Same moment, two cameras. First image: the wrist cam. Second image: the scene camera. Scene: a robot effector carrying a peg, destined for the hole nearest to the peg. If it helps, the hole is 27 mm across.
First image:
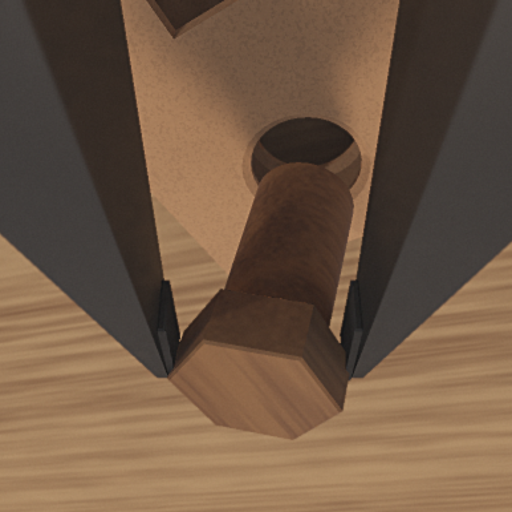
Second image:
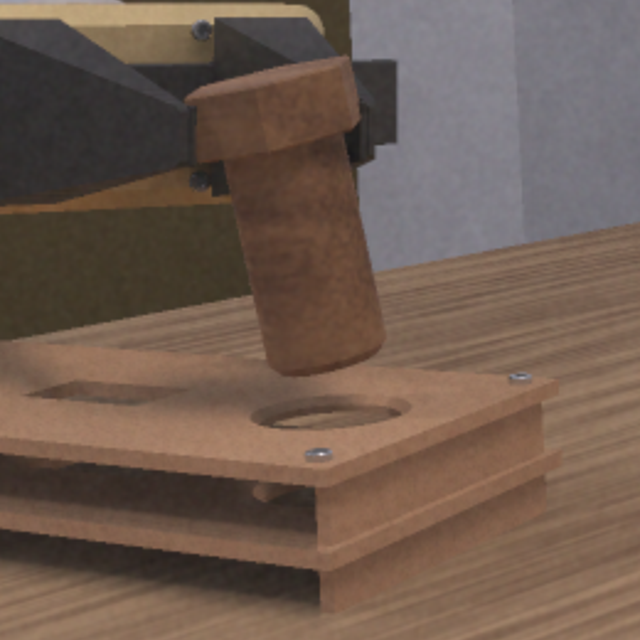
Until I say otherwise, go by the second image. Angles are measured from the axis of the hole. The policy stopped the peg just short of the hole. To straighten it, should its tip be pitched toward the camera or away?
Its tip should be pitched toward the camera.
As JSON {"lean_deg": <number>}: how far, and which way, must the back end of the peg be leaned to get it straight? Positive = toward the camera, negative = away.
{"lean_deg": -2}
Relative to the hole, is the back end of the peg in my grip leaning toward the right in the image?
No
